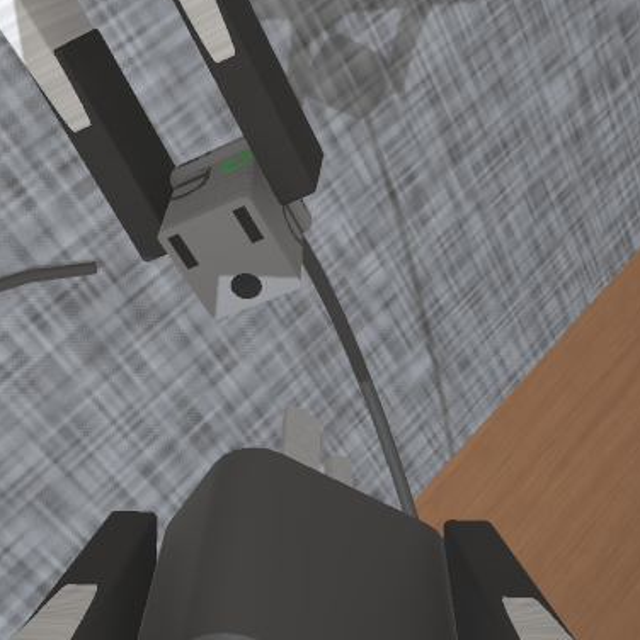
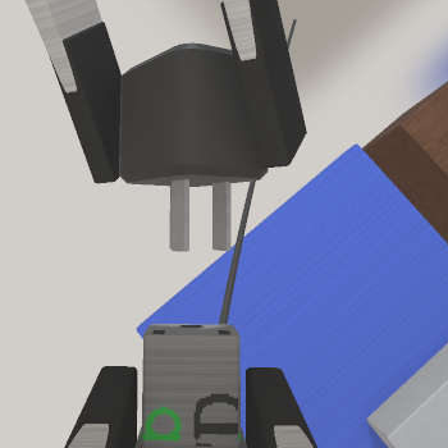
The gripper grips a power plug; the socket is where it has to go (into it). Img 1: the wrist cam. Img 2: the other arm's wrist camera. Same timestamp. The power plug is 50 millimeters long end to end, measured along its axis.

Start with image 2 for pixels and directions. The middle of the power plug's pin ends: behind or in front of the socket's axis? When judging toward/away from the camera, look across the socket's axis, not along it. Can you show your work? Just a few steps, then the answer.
Image 2: tip at (190, 250), socket at (191, 329)
Image 1: tip at (309, 448), socket at (230, 261)
Let g be the gap along the axis, d the offset away from image 2's camera, and s the offset to the right in image 2
s ≈ -0.4 mm
In image 2 it looks 19.6 mm out along the axis: 0.99 g + 0.11 d = 19.6
In image 1 it looks 19.6 mm across the axis (right is positive): 0.62 d - 0.78 s = 19.6
Solving: g = 16.3 mm, d = 31.1 mm
Final answer: Behind
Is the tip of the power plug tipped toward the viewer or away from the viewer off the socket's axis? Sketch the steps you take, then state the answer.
If it were straight, the power plug would be seen about 91° from end-on
It's seen about 88° from end-on
Its rear end leans 91 - 88 = 3° toward the viewer, so its tip points away from the viewer
Final answer: Away
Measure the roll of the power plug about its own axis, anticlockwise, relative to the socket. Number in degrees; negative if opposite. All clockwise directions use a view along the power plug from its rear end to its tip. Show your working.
Across its tip, its midline runs from (166, 250) to (212, 249)
Matched to the socket, that would run from (163, 250) to (217, 250)
So it's rolled about 33° anticlockwise
Final answer: +33
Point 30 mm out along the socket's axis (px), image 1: (206, 380)
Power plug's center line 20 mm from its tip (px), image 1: (303, 545)
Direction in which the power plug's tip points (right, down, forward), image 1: [0.08, -0.49, 0.87]
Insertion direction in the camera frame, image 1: [0.05, -0.53, 0.85]
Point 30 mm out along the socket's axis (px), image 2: (192, 182)
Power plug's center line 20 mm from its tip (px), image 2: (190, 173)
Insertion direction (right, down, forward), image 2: [-0.01, 0.98, -0.20]
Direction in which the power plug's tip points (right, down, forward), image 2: [0.00, 0.99, -0.15]
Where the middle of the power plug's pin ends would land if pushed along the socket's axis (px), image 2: (190, 315)
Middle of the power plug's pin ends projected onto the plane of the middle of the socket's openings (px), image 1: (311, 383)
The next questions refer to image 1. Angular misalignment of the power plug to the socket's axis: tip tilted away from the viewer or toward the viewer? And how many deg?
Away, 3 degrees
